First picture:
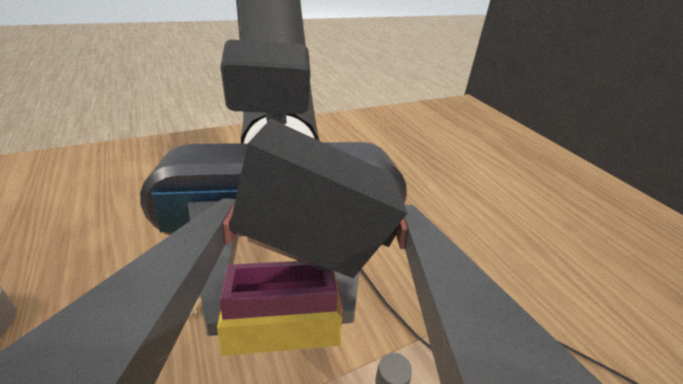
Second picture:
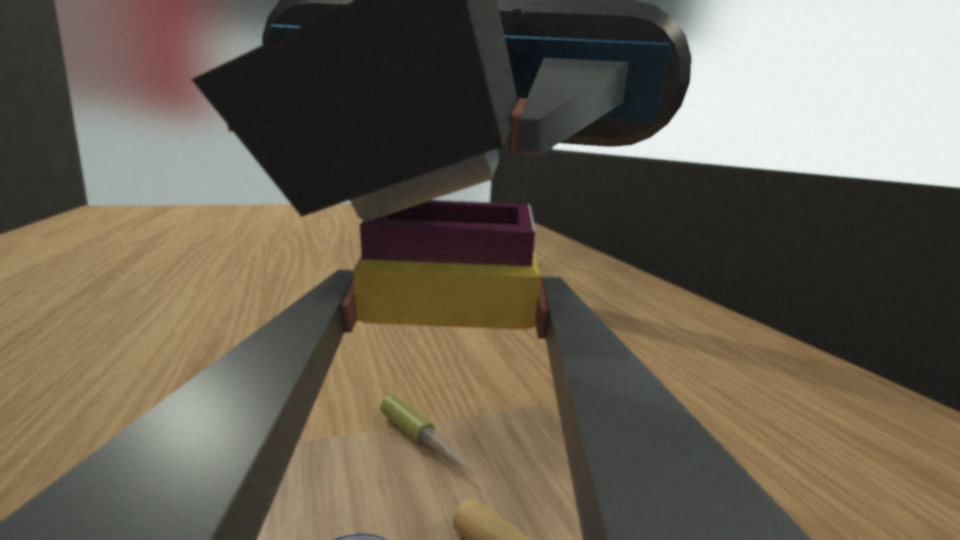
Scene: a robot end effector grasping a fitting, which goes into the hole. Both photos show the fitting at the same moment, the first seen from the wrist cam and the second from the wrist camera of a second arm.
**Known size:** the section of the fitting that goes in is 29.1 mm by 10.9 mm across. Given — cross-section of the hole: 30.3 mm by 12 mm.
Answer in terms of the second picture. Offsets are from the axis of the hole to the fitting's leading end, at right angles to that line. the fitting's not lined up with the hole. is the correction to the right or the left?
to the right
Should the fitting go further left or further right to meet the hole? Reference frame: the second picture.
right
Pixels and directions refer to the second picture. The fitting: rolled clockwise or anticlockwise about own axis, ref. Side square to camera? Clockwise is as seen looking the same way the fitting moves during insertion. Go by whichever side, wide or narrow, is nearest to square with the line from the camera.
Clockwise
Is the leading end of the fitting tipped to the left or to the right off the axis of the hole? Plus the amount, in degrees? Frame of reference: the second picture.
23 degrees right
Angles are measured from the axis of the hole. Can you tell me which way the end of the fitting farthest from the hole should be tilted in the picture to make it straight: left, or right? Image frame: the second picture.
Right
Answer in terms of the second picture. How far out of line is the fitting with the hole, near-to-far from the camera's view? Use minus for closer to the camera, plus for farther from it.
-6.5 mm
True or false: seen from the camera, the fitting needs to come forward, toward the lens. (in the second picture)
False
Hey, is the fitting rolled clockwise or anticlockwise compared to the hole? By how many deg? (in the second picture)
8 degrees clockwise
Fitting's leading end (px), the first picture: (289, 249)
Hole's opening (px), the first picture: (280, 277)
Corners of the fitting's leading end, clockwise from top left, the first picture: (255, 226), (327, 255), (326, 272), (248, 241)
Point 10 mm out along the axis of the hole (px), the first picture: (279, 252)
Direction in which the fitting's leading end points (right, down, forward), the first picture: [-0.43, 0.84, 0.34]
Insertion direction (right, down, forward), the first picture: [-0.04, 0.90, 0.44]
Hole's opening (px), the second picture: (450, 212)
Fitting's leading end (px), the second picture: (431, 192)
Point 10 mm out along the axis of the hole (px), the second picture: (451, 167)
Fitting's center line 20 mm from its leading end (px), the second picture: (388, 96)
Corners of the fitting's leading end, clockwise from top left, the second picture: (381, 203), (498, 163), (491, 180), (365, 221)
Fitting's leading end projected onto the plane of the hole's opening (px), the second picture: (431, 222)
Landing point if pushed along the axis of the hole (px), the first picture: (290, 264)
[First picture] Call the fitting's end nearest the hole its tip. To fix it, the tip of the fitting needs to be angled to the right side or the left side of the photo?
It needs to be angled to the right side.
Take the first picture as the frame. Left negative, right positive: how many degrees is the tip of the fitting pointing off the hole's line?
-24°
